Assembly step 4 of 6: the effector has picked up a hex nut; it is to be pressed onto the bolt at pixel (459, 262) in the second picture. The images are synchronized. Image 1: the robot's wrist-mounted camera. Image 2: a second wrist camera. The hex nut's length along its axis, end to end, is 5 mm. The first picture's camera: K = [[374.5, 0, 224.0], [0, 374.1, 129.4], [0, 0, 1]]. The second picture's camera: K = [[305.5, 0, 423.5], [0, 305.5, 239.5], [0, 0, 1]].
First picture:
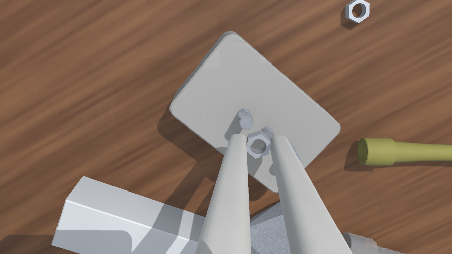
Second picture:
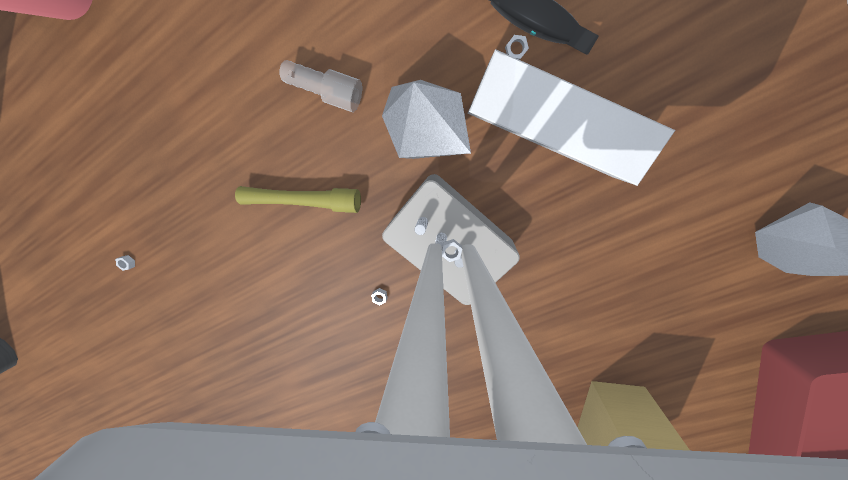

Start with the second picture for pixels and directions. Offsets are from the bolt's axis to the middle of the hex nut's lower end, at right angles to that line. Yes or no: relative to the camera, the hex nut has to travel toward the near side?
No
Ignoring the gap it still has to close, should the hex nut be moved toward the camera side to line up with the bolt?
No
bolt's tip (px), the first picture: (246, 123)
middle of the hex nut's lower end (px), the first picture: (257, 142)
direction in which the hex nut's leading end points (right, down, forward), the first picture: [0.04, -0.34, 0.94]
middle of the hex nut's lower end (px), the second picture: (451, 248)
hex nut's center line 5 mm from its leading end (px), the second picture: (451, 252)
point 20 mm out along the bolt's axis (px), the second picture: (460, 281)
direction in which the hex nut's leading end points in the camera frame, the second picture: [0.04, -0.34, 0.94]
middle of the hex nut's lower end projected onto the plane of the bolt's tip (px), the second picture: (451, 248)
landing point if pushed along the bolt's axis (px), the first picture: (257, 141)
